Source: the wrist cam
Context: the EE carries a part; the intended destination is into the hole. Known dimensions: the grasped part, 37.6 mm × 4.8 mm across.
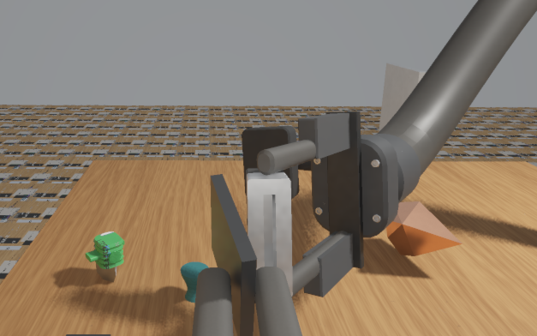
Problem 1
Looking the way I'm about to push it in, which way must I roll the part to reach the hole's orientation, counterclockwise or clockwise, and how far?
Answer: Clockwise, 2°.
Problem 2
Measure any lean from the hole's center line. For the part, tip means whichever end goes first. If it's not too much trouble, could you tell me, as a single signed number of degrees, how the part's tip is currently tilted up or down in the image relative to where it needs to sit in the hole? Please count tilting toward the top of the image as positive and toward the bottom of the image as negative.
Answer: +26°
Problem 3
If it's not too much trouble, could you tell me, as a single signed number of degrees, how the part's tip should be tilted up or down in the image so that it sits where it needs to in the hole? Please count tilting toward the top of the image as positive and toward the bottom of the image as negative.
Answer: -26°
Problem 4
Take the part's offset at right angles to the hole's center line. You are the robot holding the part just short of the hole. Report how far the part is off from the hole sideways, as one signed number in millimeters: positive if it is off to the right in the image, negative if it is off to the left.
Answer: -22 mm
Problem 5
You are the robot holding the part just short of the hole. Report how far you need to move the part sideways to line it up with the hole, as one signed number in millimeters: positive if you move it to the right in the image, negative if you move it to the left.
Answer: +22 mm
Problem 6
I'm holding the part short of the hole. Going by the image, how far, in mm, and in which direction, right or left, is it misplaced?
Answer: 22 mm, left
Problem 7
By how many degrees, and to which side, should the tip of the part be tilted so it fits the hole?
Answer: 15° to the right
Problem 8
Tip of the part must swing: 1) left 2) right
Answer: 2
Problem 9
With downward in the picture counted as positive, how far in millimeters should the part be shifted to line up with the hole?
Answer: +13 mm
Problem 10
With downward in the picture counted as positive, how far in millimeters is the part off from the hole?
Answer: -13 mm
